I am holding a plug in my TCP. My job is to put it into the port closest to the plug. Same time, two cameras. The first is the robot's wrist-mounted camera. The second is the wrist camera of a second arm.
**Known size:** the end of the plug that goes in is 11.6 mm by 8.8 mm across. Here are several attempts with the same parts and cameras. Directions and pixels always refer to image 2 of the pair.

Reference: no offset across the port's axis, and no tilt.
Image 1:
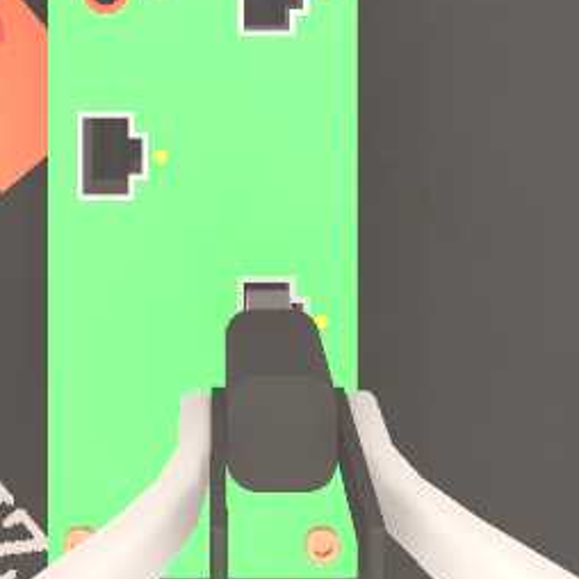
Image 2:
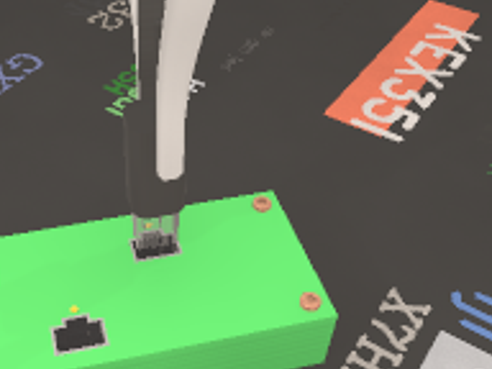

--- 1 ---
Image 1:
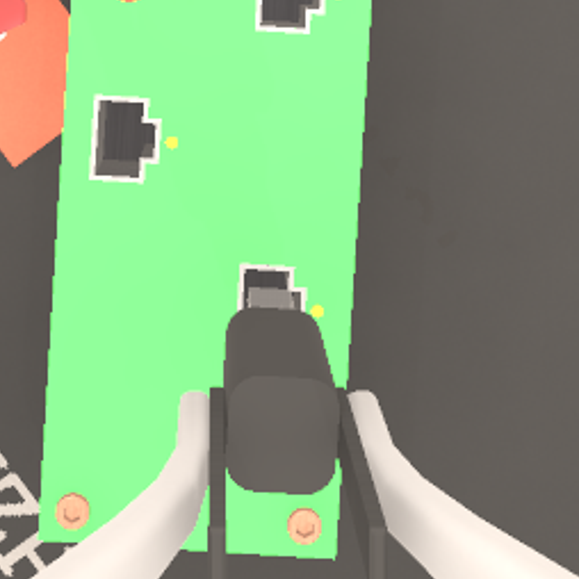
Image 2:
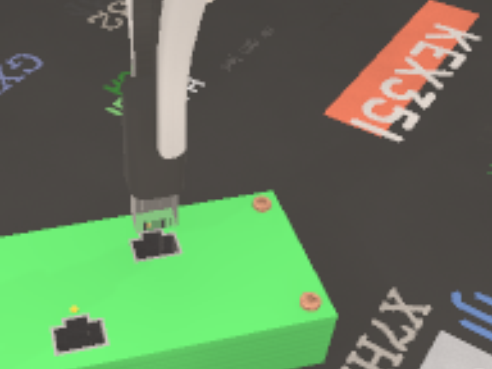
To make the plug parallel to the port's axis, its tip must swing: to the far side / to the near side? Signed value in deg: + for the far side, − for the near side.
0
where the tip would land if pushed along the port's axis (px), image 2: (154, 246)

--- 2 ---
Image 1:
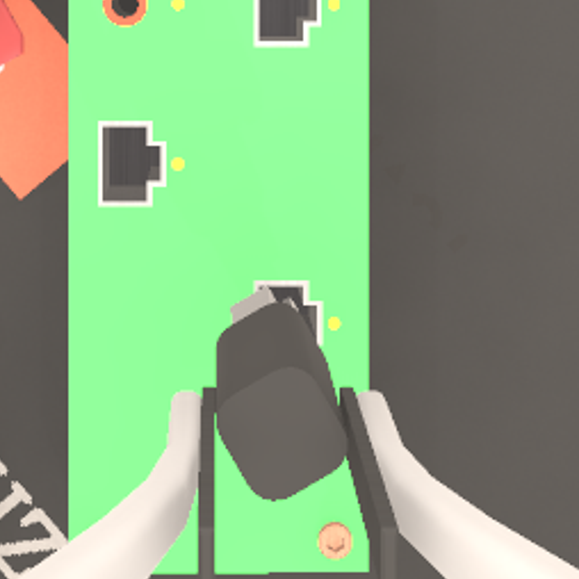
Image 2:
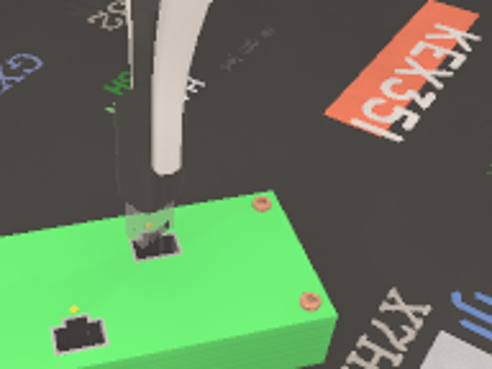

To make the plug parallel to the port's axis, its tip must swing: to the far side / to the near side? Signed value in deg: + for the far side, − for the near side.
-1
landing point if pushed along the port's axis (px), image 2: (150, 255)

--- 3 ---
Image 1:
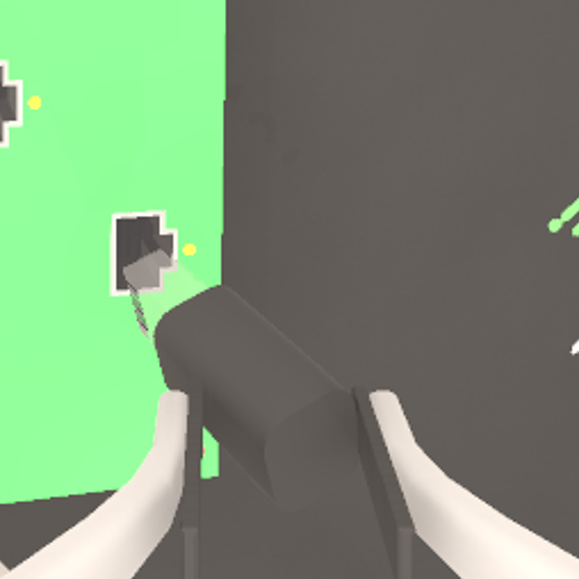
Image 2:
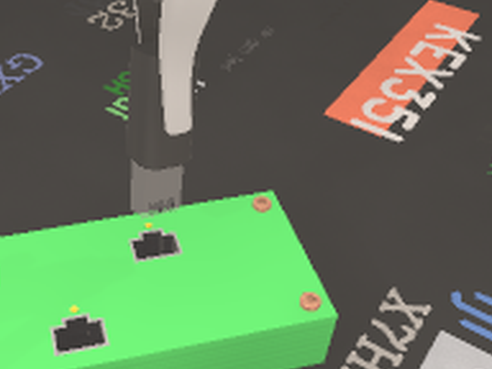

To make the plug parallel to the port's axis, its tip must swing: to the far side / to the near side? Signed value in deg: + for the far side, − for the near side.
17
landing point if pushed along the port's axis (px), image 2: (155, 251)

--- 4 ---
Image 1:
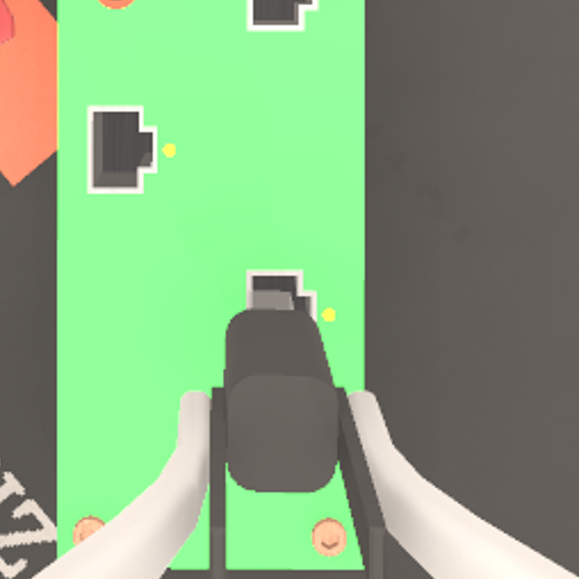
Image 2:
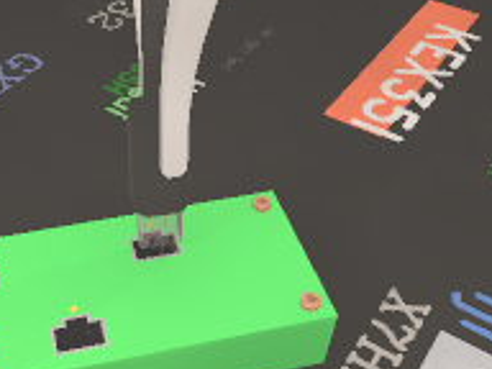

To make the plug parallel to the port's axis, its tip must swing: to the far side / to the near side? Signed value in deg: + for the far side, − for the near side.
1
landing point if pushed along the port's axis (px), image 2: (158, 249)
